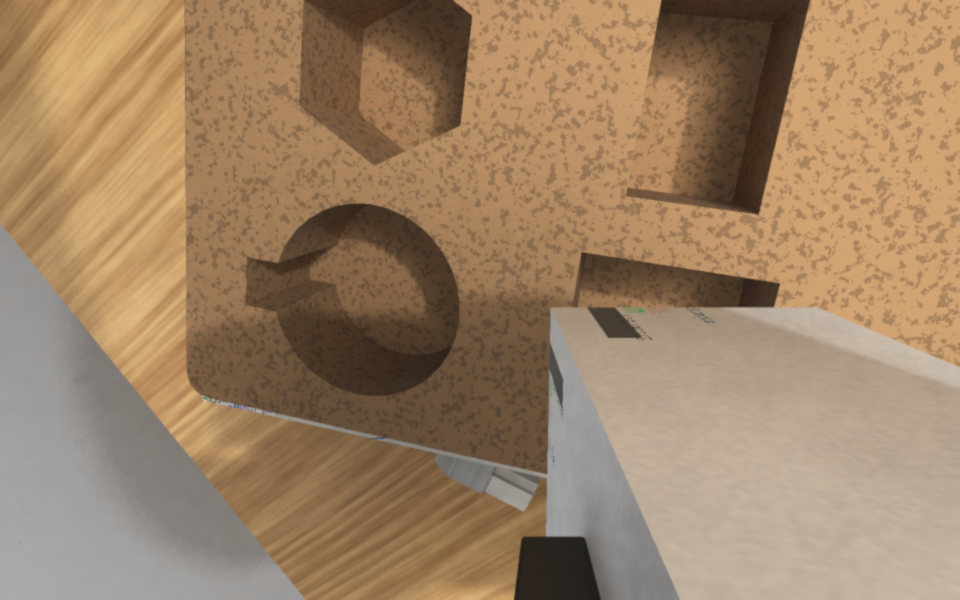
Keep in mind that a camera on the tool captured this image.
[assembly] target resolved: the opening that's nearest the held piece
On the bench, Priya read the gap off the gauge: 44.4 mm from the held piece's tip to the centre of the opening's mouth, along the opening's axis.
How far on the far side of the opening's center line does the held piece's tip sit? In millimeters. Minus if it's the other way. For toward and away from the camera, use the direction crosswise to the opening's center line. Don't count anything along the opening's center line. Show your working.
Leading end at (675, 431), opening at (658, 357)
Gap along the axis ≈ 44.4 mm
Pushed straight in, it lands at (660, 344)
Its miss has a component of 13.0 px toward the camera
Scale that way ≈ 4.37 px/mm
Offset = 13.0 / 4.37 = 3.0 mm
Answer: -3.0
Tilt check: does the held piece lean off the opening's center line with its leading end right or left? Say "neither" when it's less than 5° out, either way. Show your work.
Leading end at (675, 431)
30 mm back along its center line: (758, 548)
If it were straight, that would be at (695, 551)
The difference has a component of 63.3 px right
At about 10.07 px/mm, that's 63.3 / 10.07 = 6.3 mm
Its rear end leans asin(6.3 / 30) = 12° that way, so its leading end points left
Answer: left
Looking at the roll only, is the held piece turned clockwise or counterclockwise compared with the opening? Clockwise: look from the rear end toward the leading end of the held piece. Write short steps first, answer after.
Across its leading end, its midline runs from (548, 430) to (802, 431)
Matched to the opening, that would run from (549, 415) to (799, 446)
So it's rolled about 7° counterclockwise
Answer: counterclockwise
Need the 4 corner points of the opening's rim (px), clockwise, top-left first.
(581, 251), (780, 283), (734, 460), (552, 422)
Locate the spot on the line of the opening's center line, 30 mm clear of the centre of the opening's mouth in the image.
(667, 411)
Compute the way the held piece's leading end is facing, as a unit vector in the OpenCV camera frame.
[0.01, -0.21, 0.98]
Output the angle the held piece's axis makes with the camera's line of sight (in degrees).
28°
